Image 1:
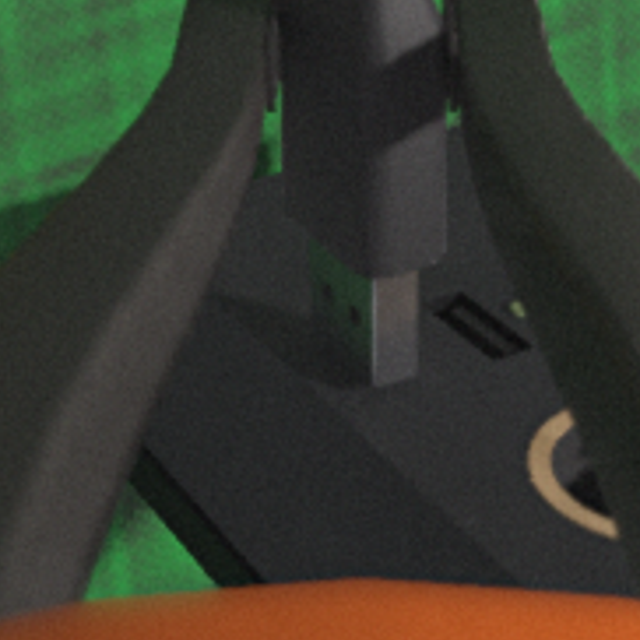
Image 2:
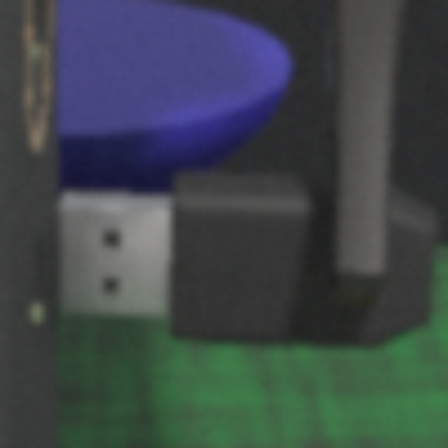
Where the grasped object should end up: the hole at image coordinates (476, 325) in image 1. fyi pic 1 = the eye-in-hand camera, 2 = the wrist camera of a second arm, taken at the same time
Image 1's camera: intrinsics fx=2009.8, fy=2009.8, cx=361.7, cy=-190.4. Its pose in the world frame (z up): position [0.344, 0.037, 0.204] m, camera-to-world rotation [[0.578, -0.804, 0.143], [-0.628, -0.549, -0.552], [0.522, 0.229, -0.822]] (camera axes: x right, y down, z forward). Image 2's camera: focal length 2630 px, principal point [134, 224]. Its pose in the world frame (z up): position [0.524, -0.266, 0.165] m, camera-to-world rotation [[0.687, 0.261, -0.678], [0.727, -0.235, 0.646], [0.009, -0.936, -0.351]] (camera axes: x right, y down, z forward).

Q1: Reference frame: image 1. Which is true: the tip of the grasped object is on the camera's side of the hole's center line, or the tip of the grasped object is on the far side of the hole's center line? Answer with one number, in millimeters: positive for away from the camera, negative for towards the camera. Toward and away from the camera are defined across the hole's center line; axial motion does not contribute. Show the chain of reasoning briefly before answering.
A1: Image 1: leading end at [362, 353], hole at [476, 325]
Image 2: leading end at [59, 252], hole at [40, 295]
Let g be the gap along the axis, d the offset away from image 1's camera, and s the offset to the right in image 1
s ≈ -10.7 mm
In image 1 it looks -2.9 mm out along the axis: 0.87 g + 0.5 d + 0.02 s = -2.9
In image 2 it looks -4.6 mm across the axis (down is positive): 0.98 d - 0.19 s = -4.6
Solving: g = 0.8 mm, d = -6.8 mm
So: -6.8
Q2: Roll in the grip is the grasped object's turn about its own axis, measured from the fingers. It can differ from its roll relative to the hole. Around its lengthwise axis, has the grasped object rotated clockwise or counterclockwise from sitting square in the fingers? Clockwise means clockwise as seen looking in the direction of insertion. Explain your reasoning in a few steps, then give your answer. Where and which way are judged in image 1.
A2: Across its leading end, its midline runs from [341, 360] to [383, 347]
Square in the fingers, that would run from [338, 353] to [387, 353]
So it's rolled about 31° counterclockwise
So: counterclockwise
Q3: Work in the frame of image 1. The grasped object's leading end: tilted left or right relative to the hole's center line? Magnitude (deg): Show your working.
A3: Leading end at [362, 353]
30 mm back along its center line: [361, 49]
If it were straight, that would be at [362, 49]
The difference has a component of 1.4 px left
At about 11.36 px/mm, that's 1.4 / 11.36 = 0.1 mm
Its rear end leans asin(0.1 / 30) = 0° that way
So: 0°
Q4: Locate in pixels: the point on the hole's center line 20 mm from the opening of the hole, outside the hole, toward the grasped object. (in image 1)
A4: [480, 131]
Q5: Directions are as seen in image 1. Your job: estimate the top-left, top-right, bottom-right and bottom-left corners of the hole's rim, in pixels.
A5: [420, 304], [461, 291], [535, 347], [493, 361]
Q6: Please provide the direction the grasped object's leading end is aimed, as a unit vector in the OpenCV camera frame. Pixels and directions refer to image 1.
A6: [0.00, 0.96, 0.26]
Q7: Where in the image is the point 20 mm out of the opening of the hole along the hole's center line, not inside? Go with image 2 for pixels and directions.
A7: [236, 302]
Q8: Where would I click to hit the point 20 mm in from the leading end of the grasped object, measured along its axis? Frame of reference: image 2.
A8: [248, 260]
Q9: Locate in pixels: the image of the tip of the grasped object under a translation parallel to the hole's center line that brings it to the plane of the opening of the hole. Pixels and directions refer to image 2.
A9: [52, 252]
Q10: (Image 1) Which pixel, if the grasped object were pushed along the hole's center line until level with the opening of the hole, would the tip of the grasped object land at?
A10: [362, 361]
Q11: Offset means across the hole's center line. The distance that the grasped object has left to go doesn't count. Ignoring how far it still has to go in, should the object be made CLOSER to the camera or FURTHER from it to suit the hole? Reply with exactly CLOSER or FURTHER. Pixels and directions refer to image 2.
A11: CLOSER
